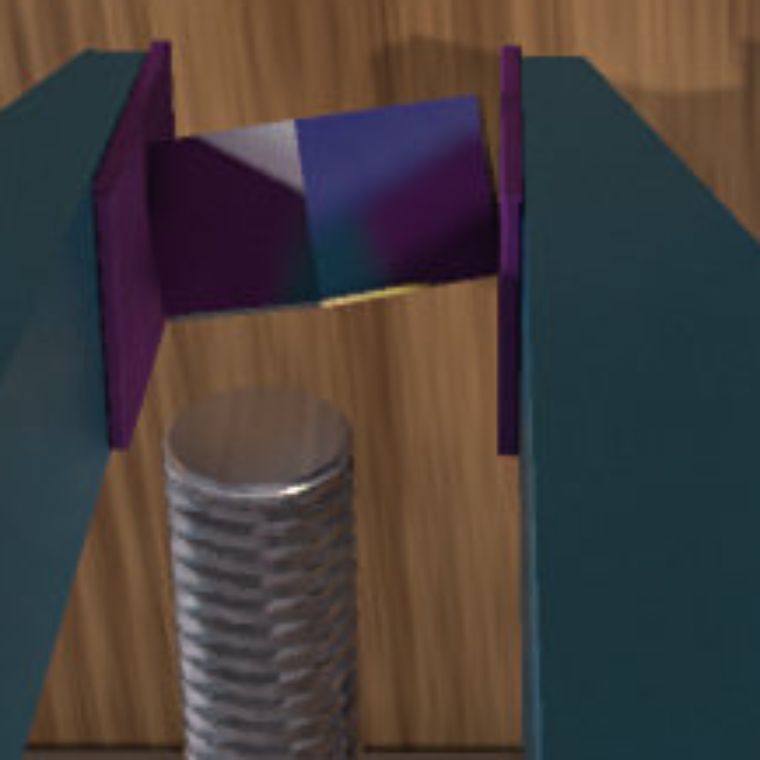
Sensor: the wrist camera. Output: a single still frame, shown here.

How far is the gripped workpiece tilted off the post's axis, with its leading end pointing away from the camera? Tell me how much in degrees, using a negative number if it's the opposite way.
-27
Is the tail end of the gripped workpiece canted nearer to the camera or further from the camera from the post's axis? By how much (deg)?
27° further
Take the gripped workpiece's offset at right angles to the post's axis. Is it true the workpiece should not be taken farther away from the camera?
No
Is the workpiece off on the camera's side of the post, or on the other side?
the camera's side
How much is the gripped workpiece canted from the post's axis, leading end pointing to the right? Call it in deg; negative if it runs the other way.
6
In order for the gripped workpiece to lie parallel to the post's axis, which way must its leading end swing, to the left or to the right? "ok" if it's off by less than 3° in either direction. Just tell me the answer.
Left
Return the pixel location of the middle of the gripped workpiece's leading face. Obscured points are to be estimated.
(341, 291)
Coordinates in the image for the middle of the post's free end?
(257, 433)
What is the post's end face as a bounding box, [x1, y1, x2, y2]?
[162, 382, 351, 488]
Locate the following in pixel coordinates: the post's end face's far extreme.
(257, 382)
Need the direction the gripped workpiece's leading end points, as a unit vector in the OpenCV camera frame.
[0.15, 0.99, 0.03]
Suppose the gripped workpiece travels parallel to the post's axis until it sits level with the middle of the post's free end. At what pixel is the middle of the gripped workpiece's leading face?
(345, 438)
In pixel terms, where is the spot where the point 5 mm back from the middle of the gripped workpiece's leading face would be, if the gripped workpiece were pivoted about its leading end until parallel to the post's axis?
(339, 200)
